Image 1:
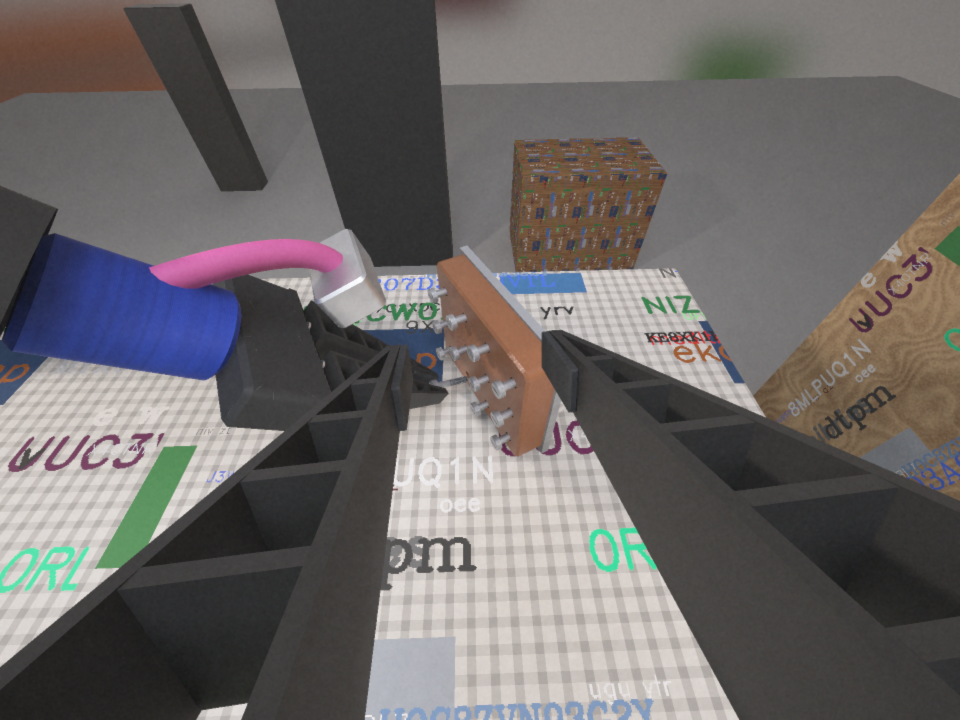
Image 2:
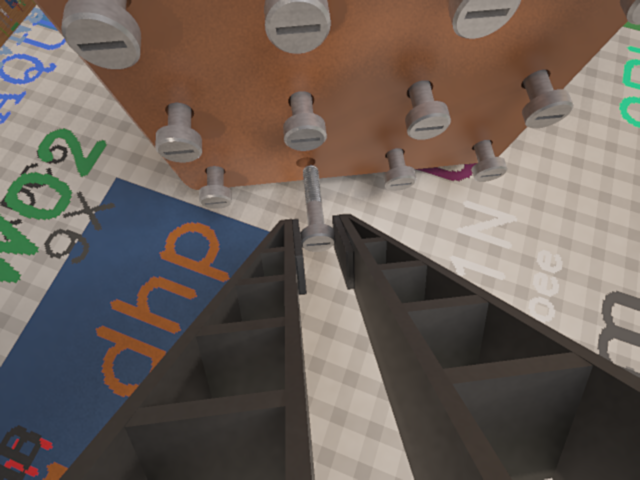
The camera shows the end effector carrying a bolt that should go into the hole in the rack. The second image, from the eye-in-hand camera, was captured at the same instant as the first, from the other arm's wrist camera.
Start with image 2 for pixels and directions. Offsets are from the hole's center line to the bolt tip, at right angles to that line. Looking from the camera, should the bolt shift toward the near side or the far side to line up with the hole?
Near side
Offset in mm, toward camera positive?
-2.4 mm
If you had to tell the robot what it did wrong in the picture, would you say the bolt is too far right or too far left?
I'd say it's too far right.
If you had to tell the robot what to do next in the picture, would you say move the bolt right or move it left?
I'd say move it left.
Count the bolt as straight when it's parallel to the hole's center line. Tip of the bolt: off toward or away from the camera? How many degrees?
Away, 14°
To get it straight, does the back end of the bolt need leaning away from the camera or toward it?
Away from the camera
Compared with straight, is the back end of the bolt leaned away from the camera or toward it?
Toward the camera
